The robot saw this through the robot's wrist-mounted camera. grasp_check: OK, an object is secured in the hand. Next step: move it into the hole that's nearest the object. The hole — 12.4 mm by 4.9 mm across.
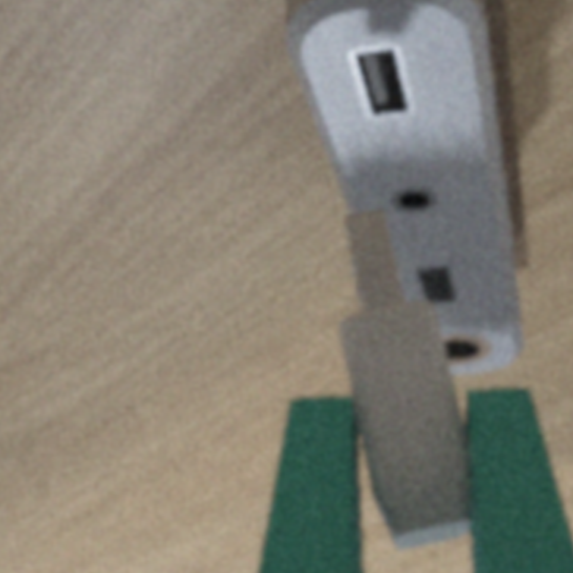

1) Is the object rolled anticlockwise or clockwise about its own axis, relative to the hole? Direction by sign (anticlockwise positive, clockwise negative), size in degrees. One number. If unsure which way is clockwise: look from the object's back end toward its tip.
-7
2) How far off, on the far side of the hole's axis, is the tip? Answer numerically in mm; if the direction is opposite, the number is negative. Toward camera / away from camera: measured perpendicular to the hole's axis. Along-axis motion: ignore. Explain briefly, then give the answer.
Tip at [365, 233], hole at [382, 83]
Gap along the axis ≈ 19.4 mm
Pushed straight in, it lands at [361, 99]
Its miss has a component of 15.1 px further from the camera
Scale that way ≈ 5.15 px/mm
Offset = 15.1 / 5.15 = 2.9 mm
Final answer: 2.9
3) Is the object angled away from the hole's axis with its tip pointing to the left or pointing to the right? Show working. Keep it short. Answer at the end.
Tip at [365, 233]
30 mm back along its center line: [422, 489]
If it were straight, that would be at [372, 488]
The difference has a component of 49.8 px to the right
At about 9.76 px/mm, that's 49.8 / 9.76 = 5.1 mm
Its back end leans asin(5.1 / 30) = 10° that way, so its tip points to the left
Final answer: left
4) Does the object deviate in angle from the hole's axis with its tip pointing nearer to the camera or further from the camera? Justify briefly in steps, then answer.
If it were straight, the object would be seen about 59° from end-on
It's seen about 65° from end-on
Its back end leans 65 - 59 = 6° further from the camera, so its tip points nearer to the camera
Final answer: nearer
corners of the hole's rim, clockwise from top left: [352, 52], [394, 46], [410, 111], [371, 116]
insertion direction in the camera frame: [-0.03, -0.88, 0.48]
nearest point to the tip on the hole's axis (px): [388, 219]
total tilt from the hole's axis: 11°
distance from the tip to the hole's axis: 3.9 mm
